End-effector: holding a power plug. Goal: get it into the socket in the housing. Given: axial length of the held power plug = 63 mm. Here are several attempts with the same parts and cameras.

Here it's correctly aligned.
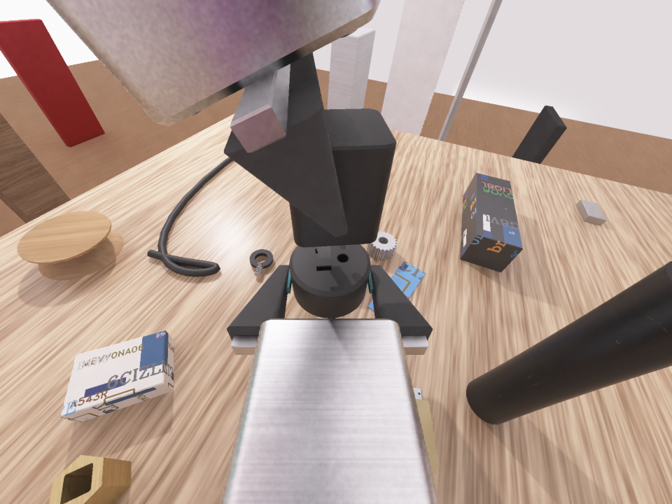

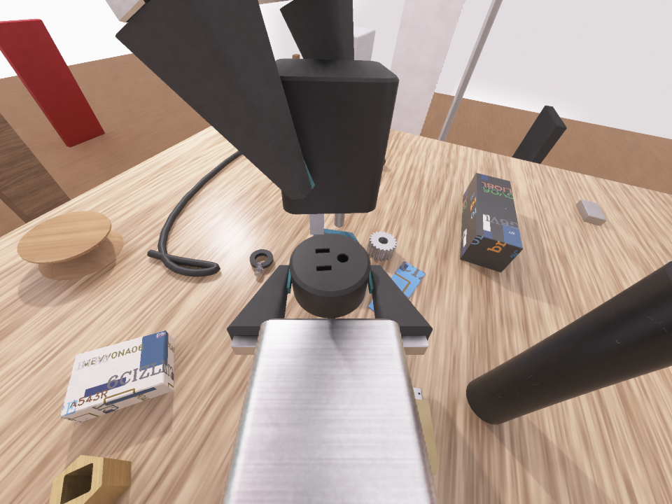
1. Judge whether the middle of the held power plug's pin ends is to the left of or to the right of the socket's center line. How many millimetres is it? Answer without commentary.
left, 3 mm
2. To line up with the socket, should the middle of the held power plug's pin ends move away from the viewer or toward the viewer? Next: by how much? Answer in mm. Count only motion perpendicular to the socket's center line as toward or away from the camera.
away, 1 mm
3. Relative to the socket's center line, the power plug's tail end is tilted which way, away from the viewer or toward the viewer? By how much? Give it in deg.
away, 4.2°
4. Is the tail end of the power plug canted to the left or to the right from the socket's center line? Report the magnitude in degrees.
right, 1.2°
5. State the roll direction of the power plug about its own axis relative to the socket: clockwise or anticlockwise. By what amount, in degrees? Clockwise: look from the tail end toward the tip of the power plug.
clockwise, 0.6°
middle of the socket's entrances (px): [332, 258]

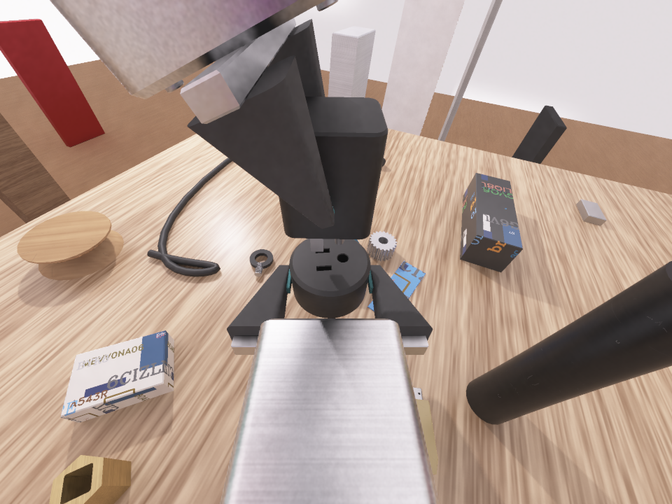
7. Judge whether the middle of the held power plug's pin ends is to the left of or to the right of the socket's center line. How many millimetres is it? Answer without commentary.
left, 3 mm
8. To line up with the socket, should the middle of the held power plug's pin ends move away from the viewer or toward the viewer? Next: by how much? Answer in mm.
0 mm
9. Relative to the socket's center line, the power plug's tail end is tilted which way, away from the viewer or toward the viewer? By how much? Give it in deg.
0.0°
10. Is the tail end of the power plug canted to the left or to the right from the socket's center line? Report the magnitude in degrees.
0.0°
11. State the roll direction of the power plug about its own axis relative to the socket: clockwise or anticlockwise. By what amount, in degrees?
clockwise, 6.1°
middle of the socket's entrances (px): [332, 258]

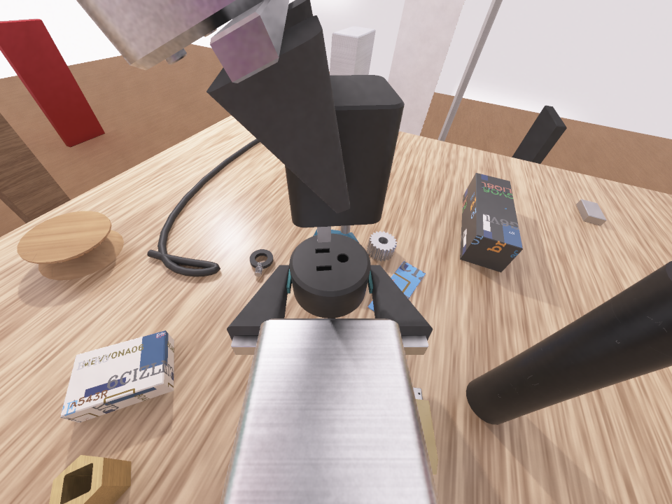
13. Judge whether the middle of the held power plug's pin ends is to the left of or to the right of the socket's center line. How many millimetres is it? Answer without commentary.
0 mm
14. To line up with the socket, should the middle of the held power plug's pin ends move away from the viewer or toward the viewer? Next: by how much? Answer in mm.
0 mm
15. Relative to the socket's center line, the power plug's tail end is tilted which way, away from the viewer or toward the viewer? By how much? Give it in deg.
away, 0.4°
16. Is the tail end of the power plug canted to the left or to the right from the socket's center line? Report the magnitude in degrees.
left, 0.1°
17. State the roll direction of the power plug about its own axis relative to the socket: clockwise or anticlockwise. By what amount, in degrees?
0.0°
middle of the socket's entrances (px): [332, 258]

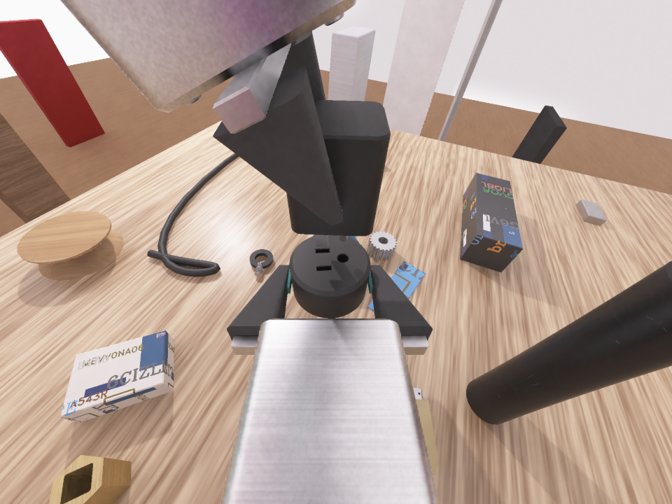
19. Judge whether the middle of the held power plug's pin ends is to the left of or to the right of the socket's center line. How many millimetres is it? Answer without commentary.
0 mm
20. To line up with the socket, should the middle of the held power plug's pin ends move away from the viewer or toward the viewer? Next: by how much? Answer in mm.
toward, 5 mm
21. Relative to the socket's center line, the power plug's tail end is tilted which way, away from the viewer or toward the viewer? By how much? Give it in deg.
toward, 0.6°
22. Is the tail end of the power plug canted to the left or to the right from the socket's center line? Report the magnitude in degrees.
left, 0.1°
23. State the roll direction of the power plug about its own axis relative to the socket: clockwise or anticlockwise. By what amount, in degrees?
clockwise, 7.5°
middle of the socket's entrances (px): [332, 258]

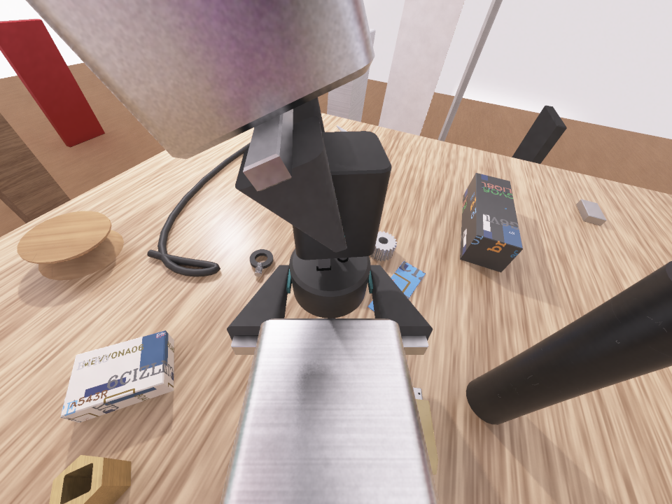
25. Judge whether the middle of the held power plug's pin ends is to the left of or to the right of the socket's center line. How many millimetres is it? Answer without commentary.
0 mm
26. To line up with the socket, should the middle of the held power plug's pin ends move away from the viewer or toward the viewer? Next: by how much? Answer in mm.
0 mm
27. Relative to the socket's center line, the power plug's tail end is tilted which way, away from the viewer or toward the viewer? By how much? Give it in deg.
away, 0.1°
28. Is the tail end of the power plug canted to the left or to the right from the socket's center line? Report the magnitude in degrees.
right, 0.1°
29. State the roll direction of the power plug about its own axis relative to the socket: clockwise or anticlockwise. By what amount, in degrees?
0.0°
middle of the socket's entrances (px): [332, 258]

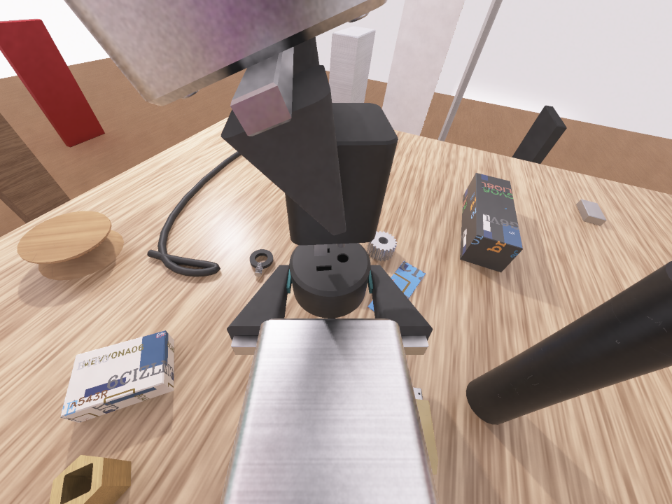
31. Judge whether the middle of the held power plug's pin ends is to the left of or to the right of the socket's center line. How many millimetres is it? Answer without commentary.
left, 2 mm
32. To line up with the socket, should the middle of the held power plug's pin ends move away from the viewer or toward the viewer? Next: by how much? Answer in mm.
away, 1 mm
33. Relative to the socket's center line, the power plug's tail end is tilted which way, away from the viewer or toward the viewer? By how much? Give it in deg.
toward, 0.8°
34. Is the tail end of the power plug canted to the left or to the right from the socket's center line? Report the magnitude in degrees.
right, 1.3°
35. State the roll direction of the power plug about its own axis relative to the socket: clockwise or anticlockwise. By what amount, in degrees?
0.0°
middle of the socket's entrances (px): [332, 258]

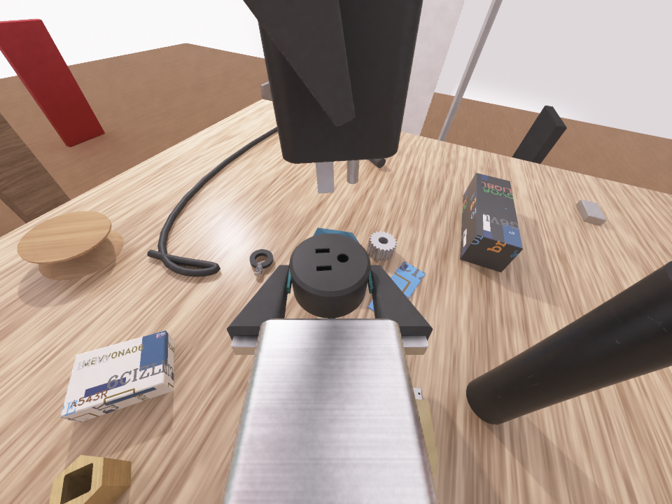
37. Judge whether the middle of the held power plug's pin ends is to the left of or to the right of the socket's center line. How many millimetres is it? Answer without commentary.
right, 1 mm
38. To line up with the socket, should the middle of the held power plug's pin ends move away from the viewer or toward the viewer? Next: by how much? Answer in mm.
away, 2 mm
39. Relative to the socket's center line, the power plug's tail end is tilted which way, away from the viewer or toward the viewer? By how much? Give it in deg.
toward, 0.2°
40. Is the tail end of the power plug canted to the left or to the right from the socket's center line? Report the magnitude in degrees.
left, 2.6°
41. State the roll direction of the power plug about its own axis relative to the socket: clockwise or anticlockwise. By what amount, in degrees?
clockwise, 1.8°
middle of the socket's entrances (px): [332, 258]
